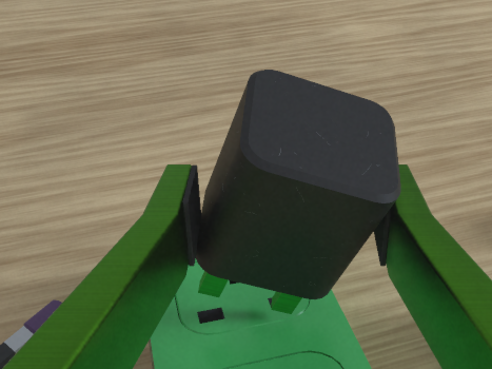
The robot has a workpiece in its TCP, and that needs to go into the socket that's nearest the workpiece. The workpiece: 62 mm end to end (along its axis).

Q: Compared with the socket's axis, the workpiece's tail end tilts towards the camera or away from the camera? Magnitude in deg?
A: Towards, 17°

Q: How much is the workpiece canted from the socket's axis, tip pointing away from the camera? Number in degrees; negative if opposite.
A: +17

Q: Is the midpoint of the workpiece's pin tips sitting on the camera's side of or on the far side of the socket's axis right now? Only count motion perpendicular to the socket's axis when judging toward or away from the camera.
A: Camera's side

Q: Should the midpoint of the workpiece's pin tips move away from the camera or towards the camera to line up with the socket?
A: Away

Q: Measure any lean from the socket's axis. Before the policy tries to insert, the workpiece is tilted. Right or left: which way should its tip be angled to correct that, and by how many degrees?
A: Right, 19 degrees

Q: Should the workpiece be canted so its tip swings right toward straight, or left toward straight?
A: Right

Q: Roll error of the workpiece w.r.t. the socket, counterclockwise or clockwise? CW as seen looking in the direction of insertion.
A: Clockwise

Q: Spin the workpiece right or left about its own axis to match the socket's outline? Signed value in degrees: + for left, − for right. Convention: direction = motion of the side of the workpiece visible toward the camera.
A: -16
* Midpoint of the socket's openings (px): x=240, y=288
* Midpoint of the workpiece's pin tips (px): x=248, y=272
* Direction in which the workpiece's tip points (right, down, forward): [-0.34, 0.62, 0.71]
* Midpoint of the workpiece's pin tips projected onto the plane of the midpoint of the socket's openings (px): x=249, y=297
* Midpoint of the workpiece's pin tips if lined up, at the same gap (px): x=238, y=263
